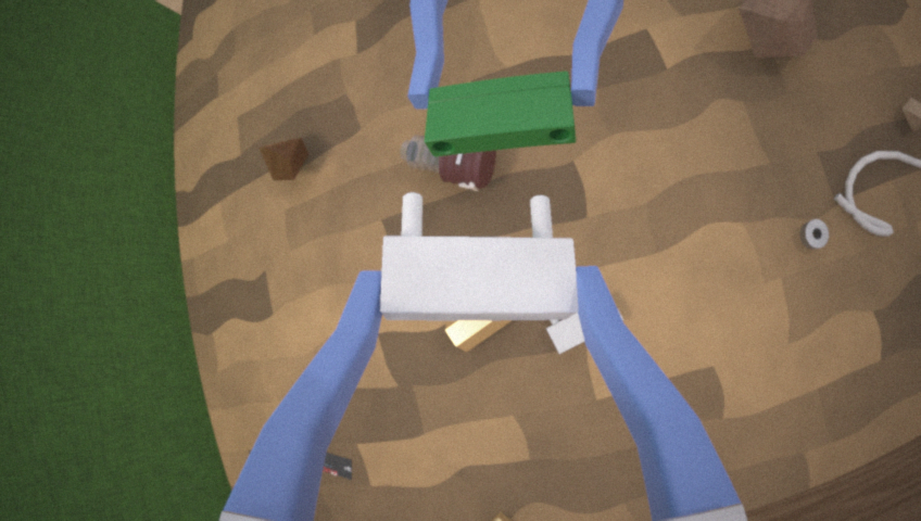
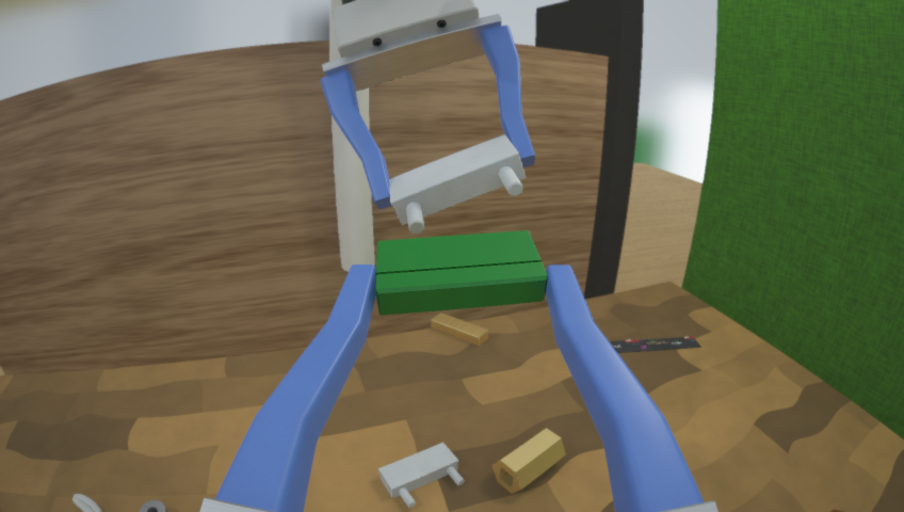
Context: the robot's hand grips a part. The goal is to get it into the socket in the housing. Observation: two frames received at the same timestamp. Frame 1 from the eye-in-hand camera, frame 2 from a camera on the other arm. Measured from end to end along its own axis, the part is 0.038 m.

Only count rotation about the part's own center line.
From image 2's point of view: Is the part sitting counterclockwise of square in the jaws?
yes

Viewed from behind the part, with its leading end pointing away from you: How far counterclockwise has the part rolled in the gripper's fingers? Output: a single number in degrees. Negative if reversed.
-6

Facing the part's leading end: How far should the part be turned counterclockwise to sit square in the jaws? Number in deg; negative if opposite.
-6
